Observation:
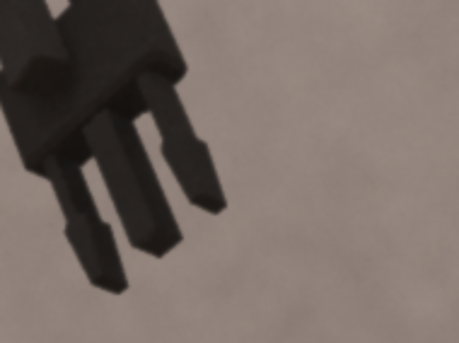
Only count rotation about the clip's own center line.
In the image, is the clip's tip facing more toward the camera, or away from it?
toward
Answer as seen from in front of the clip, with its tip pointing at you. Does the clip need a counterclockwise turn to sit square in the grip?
yes
